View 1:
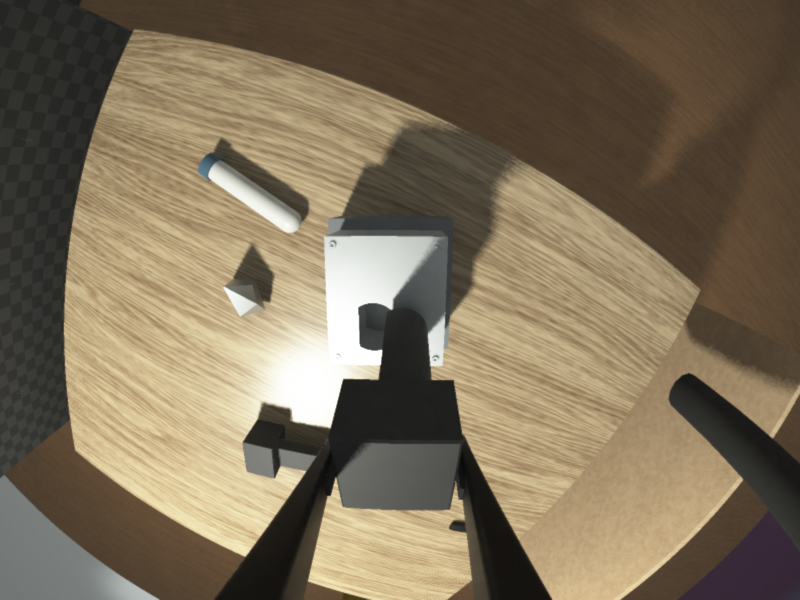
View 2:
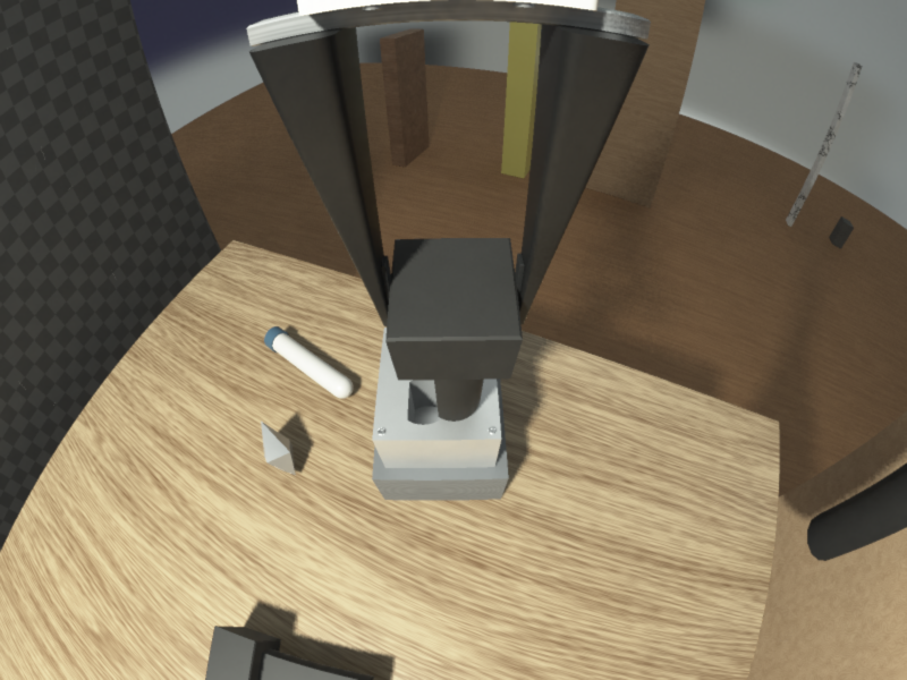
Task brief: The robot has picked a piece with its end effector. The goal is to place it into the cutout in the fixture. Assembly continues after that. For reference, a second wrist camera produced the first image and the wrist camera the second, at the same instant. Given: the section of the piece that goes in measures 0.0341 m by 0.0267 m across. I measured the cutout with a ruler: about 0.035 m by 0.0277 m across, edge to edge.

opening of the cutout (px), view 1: (373, 327)
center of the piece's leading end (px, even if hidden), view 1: (401, 329)
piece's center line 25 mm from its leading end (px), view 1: (401, 350)
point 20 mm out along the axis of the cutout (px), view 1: (370, 338)
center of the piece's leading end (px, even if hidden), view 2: (453, 396)
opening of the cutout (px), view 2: (423, 400)
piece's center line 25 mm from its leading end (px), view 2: (453, 381)
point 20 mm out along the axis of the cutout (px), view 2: (421, 384)
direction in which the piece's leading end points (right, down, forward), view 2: [0.00, 0.47, 0.88]
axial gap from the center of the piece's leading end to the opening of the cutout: 4 mm
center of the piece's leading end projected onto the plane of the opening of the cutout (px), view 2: (453, 399)
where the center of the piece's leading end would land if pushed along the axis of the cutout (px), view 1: (402, 327)
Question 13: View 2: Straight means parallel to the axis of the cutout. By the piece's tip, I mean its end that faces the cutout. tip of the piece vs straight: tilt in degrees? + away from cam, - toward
+9°
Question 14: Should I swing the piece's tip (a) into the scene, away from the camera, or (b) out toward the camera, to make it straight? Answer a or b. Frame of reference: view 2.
b
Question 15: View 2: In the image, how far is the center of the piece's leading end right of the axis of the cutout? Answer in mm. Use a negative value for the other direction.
19
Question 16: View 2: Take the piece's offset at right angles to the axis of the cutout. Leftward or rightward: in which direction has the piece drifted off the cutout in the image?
Rightward
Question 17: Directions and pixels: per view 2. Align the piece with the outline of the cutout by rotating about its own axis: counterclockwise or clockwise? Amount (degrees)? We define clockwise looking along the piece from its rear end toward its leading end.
0°
